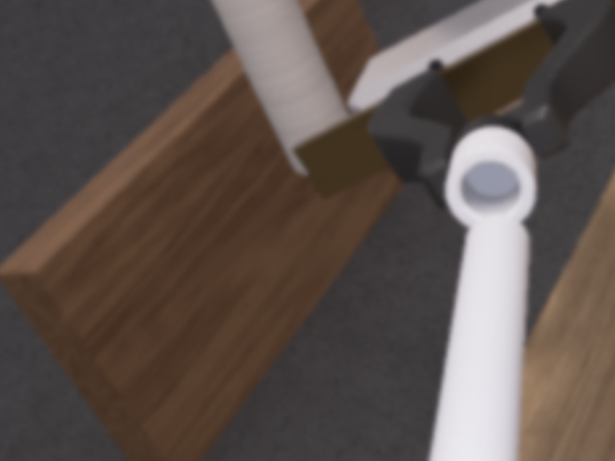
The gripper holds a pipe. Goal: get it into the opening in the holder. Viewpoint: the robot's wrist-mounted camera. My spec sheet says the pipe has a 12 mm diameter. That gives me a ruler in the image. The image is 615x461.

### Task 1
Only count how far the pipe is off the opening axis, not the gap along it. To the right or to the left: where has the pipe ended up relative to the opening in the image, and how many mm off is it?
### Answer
To the right, 3 mm
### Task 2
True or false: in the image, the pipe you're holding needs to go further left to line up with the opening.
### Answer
True
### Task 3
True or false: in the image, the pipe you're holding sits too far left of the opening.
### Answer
False
